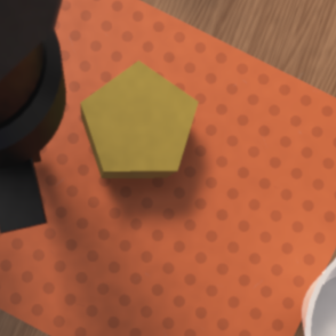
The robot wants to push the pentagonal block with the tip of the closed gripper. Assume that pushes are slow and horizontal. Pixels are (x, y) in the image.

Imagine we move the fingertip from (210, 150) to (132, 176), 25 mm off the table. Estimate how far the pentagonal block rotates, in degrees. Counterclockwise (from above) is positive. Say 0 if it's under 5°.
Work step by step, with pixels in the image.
In the image, it goes mostly left.
The center of mass is at (136, 127).
The push's line passes below the center of mass.
Pushing left, below the center of mass, turns it clockwise.
Answer: -39
